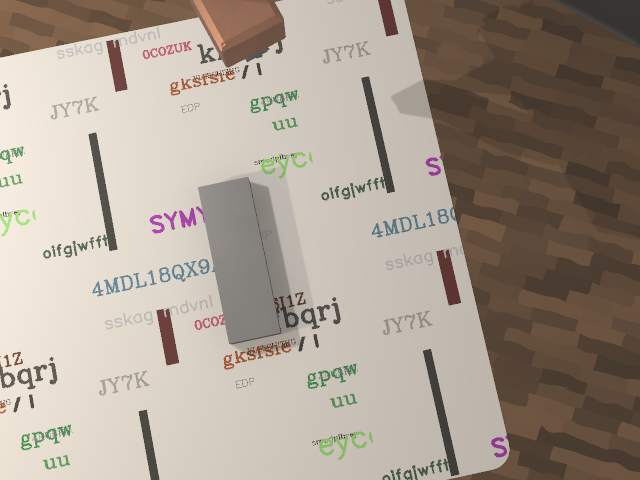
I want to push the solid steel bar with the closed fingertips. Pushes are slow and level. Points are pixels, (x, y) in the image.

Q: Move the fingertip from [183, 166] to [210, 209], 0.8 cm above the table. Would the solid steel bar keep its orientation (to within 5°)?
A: Yes
